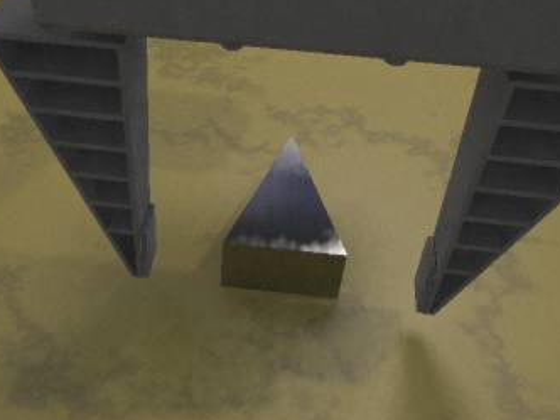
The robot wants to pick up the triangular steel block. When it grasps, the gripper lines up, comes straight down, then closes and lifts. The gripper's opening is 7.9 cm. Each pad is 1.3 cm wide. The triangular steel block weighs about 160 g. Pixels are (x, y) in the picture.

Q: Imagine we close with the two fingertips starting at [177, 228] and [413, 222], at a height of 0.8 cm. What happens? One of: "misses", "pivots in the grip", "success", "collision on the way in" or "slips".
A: success
